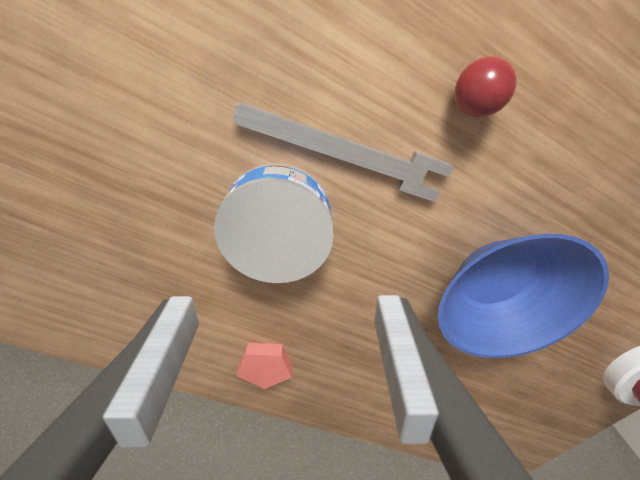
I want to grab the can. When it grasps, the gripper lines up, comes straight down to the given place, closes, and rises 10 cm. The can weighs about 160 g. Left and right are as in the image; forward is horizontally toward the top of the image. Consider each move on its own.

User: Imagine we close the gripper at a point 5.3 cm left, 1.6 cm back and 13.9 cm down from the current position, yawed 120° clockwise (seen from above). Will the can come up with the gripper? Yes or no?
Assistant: No

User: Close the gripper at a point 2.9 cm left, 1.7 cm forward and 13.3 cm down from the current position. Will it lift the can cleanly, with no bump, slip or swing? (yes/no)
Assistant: no

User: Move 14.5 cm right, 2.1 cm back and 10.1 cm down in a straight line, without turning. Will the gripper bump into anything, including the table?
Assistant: No.

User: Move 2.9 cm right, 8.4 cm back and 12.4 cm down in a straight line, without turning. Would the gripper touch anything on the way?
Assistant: Yes

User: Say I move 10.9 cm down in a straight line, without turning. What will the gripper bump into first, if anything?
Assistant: Nothing
